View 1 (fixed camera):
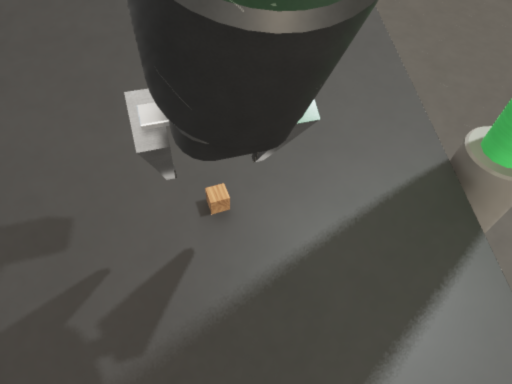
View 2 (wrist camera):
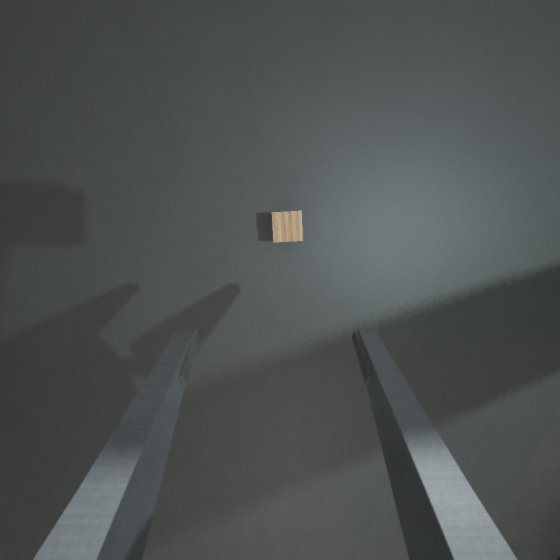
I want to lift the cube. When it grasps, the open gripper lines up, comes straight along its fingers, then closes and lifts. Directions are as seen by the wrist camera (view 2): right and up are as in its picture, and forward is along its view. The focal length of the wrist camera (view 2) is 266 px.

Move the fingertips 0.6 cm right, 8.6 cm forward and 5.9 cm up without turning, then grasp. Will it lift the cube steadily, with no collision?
Yes.

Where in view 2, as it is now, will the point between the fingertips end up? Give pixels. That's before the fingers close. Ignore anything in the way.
[286, 227]

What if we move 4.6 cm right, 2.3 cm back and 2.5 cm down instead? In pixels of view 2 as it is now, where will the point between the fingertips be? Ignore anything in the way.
[425, 431]

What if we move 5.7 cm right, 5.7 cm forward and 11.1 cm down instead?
[371, 499]

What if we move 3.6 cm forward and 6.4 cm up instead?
[277, 197]

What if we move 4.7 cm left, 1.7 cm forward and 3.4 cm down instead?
[171, 400]

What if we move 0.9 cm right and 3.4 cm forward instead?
[294, 320]

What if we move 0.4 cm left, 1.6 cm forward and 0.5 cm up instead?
[268, 315]

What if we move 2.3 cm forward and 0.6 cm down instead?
[276, 336]
